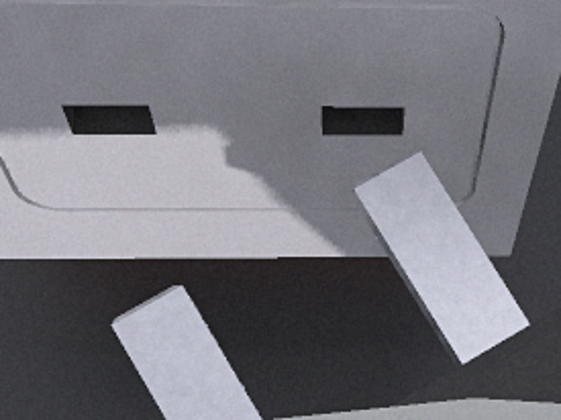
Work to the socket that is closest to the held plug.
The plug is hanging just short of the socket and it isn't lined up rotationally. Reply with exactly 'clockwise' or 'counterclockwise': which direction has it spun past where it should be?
counterclockwise
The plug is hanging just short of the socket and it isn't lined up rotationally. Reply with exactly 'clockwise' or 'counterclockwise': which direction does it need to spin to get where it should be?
clockwise
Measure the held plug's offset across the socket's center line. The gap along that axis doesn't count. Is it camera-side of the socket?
Yes.
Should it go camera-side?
No.
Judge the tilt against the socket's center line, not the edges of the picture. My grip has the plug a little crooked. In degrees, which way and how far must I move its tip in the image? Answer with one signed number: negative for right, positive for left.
-29.6°
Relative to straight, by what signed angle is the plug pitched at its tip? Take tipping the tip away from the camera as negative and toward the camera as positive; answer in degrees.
+3.6°
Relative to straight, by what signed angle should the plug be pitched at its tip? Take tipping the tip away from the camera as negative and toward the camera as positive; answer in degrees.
-3.6°
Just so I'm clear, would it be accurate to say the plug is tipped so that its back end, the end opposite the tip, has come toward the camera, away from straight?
No
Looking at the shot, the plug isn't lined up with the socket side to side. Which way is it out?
Right
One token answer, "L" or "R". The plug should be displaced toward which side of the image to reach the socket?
L
